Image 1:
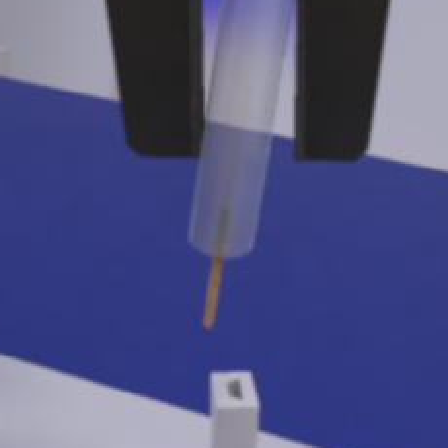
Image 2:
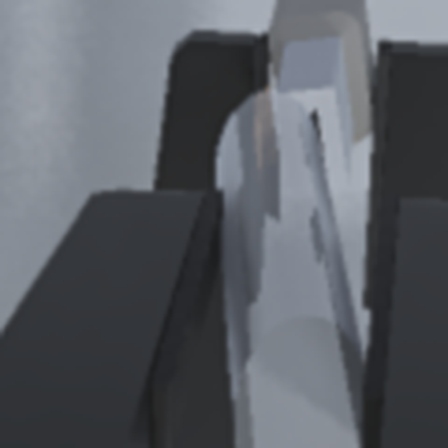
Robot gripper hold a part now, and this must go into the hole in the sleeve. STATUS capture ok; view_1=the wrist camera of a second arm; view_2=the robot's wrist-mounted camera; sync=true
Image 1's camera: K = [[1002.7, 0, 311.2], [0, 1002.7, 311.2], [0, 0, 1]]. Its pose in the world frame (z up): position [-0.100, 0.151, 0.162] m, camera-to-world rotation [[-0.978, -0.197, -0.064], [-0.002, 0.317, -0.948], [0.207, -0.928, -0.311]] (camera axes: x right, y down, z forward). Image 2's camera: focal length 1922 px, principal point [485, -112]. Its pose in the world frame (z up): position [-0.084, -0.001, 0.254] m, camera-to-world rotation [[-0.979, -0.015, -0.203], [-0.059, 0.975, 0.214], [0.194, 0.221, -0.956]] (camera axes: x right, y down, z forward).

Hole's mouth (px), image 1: [234, 389]
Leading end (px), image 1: [208, 321]
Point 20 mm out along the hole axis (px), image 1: [238, 215]
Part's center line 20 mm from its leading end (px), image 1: [235, 147]
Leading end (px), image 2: [261, 116]
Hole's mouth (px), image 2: [312, 143]
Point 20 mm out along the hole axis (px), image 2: [294, 269]
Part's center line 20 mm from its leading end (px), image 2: [279, 241]
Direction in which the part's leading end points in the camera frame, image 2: [-0.16, -0.27, 0.95]
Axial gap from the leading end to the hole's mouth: 0.0061 m
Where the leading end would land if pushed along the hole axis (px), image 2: [268, 83]
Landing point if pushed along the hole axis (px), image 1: [207, 369]
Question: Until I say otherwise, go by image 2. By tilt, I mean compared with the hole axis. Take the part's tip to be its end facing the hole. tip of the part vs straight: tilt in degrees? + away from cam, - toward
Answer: +2°
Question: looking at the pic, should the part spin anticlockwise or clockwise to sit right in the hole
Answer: anticlockwise
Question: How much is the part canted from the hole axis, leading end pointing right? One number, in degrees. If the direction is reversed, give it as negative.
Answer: -7
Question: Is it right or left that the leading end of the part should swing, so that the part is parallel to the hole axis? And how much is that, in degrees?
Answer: Right, 7°
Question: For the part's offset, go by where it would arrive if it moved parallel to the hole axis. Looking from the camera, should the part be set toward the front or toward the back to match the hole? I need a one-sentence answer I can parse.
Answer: It should be set toward the back.
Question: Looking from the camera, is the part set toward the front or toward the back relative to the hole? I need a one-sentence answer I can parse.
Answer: It is set toward the front.
